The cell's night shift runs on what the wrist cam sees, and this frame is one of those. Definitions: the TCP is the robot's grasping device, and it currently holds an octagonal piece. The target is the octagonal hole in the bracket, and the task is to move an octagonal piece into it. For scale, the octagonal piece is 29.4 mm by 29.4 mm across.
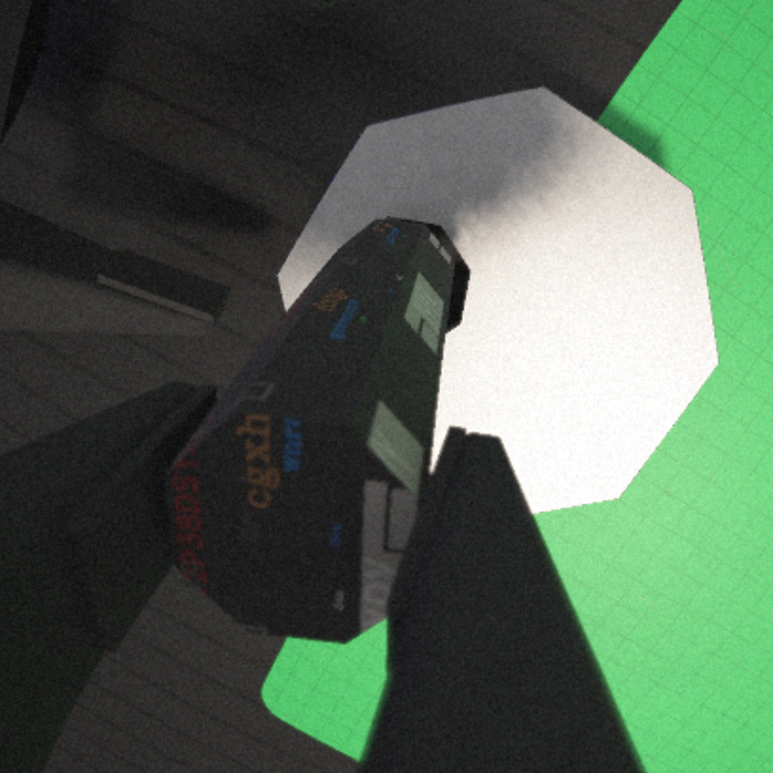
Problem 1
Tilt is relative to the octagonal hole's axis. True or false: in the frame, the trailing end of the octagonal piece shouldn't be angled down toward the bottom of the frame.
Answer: True

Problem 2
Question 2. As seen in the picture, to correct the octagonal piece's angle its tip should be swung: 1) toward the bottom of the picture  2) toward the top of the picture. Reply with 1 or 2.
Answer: 1

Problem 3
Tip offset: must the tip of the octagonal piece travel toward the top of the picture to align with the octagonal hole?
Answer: no

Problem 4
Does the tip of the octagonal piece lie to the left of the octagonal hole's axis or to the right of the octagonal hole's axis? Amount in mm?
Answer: left, 0.7 mm

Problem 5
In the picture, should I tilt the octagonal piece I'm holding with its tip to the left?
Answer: No

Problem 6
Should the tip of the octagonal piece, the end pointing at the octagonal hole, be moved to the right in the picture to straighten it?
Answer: Yes
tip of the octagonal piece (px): (393, 279)
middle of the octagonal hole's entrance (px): (402, 285)
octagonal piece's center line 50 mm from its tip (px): (364, 347)
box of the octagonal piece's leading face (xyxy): [334, 219, 454, 336]
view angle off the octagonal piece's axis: 16°

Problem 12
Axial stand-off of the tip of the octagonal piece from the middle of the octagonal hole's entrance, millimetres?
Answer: Can't tell exactly when looking along the axis: about 0 to 14 mm. A look from the side would settle it.
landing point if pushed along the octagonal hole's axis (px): (399, 276)
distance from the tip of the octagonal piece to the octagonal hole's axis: 2.3 mm
